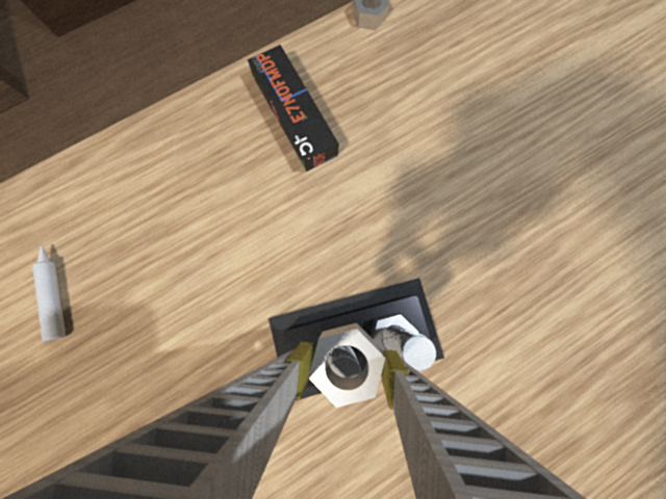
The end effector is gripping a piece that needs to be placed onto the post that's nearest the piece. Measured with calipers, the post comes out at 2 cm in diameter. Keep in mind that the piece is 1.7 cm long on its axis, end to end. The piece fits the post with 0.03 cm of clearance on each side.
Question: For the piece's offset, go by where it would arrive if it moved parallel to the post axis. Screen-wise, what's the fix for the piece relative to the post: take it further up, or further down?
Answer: Take it further down on the screen.

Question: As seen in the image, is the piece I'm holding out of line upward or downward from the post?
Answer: upward

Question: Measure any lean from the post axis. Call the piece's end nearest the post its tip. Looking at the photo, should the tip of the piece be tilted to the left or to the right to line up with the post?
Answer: To the left.

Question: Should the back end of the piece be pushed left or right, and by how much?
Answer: Right, 5°

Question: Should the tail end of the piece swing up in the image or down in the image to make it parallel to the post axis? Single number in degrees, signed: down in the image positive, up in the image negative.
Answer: -5

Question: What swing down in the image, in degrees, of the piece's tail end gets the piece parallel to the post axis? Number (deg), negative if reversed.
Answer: -5

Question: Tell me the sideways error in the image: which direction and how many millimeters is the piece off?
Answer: Right, 1.1 mm

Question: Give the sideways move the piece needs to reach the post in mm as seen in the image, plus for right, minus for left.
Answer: -1.1 mm

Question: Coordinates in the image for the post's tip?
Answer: (344, 374)

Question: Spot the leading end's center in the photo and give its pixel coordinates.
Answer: (347, 357)

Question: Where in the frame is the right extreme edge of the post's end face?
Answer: (360, 374)

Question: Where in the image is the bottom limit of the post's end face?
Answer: (344, 391)

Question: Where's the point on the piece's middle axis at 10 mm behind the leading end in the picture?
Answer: (347, 363)

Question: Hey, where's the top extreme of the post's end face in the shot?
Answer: (344, 357)

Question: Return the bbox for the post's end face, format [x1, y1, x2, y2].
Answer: [328, 357, 360, 391]

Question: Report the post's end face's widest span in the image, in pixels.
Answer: 34

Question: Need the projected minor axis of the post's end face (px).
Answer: 32

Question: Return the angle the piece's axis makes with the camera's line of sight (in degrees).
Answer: 15

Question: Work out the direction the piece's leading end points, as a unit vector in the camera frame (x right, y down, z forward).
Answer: [0.07, 0.08, 0.99]

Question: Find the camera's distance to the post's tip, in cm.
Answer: 17.9 cm

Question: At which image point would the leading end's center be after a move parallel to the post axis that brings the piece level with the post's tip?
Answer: (346, 353)

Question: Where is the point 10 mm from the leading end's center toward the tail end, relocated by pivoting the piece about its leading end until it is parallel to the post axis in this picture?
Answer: (348, 361)
